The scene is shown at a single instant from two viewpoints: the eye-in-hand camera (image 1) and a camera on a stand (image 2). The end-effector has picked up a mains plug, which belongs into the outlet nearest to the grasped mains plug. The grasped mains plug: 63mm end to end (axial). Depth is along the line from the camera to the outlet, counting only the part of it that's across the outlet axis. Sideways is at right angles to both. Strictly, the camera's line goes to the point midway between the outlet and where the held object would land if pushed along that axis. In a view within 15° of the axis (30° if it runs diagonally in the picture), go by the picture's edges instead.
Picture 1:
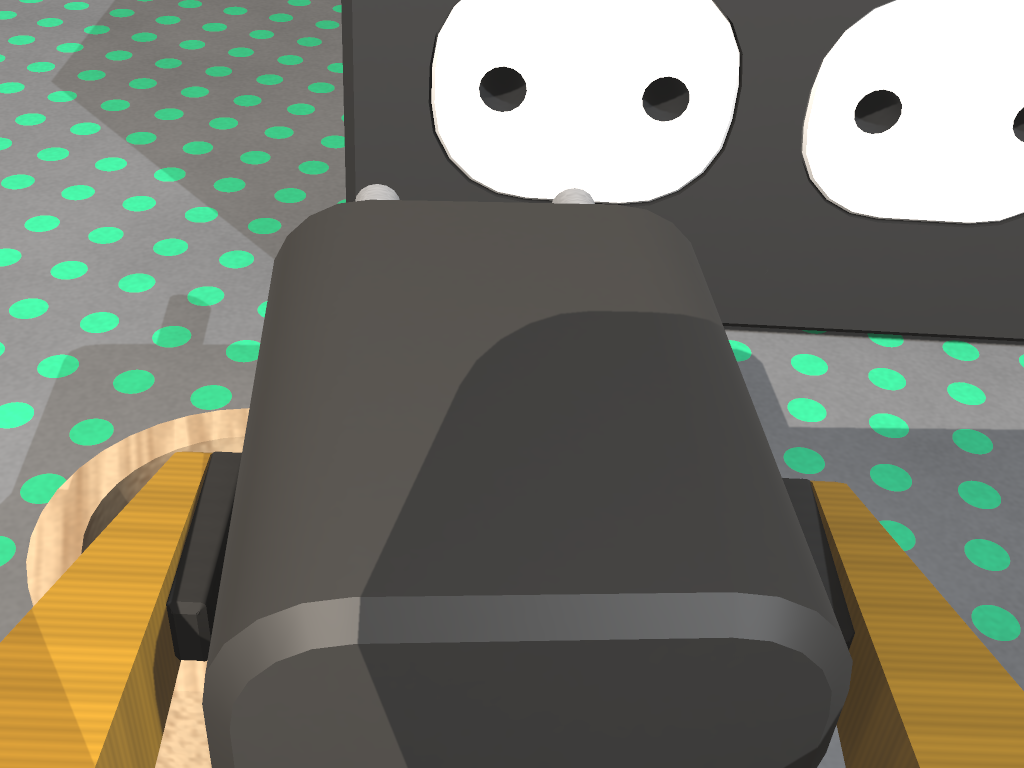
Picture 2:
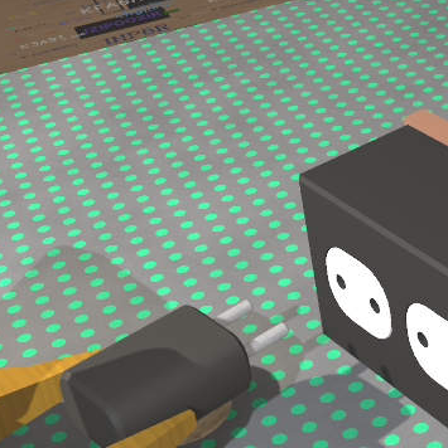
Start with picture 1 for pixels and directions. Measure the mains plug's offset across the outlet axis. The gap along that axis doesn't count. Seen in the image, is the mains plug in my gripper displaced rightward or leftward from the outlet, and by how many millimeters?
Leftward, 12 mm
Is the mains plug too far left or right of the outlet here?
left
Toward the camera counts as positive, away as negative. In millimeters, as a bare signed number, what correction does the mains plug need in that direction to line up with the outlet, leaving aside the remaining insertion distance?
-1
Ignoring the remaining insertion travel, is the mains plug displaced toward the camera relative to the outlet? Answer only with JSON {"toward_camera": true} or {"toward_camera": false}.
{"toward_camera": true}
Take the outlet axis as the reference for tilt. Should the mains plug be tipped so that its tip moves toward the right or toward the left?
Its tip should move toward the right.
